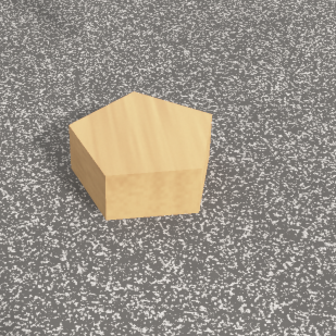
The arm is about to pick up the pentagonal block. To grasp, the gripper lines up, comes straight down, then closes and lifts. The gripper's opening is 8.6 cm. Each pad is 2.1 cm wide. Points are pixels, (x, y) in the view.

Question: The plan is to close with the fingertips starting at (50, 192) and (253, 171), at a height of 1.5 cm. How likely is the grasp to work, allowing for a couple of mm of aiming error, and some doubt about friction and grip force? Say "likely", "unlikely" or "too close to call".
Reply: likely
